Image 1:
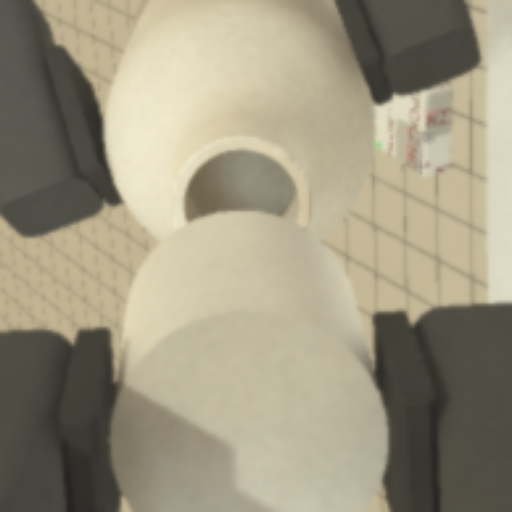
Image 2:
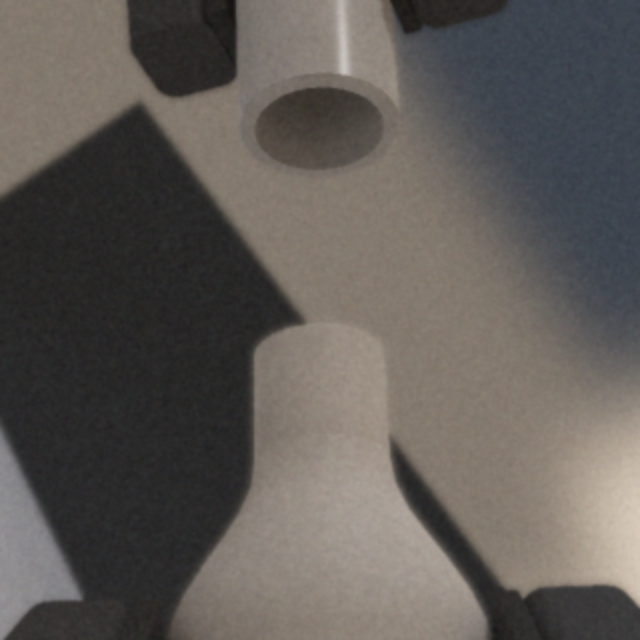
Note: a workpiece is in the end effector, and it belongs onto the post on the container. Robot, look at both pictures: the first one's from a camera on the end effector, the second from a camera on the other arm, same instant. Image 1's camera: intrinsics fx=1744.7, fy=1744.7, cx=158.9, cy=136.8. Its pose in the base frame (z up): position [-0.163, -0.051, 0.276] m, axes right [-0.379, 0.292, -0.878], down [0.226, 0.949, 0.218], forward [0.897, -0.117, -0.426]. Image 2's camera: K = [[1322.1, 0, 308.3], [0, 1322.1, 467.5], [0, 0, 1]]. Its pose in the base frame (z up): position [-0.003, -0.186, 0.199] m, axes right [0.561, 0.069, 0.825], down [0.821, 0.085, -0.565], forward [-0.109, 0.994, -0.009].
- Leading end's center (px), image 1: x=241, y=320
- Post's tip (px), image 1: x=241, y=205
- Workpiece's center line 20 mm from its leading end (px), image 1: x=247, y=424
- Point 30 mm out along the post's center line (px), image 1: x=244, y=311
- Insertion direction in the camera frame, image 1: [0.04, -0.22, 0.98]
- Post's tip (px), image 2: x=319, y=354
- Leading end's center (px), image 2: x=319, y=130
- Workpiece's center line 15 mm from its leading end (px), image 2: x=314, y=19
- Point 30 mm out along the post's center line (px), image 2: x=311, y=100
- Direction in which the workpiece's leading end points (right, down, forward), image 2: [0.03, 0.92, -0.40]
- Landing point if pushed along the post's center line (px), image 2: x=327, y=361
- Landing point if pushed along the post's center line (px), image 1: x=239, y=223

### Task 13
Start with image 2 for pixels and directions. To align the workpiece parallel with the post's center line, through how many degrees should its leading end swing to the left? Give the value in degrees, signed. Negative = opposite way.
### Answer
0.6

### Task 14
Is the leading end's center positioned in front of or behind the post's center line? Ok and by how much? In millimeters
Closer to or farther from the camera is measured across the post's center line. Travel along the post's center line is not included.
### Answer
Behind, 1.4 mm

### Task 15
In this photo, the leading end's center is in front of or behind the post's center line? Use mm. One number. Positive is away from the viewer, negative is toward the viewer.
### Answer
1.4
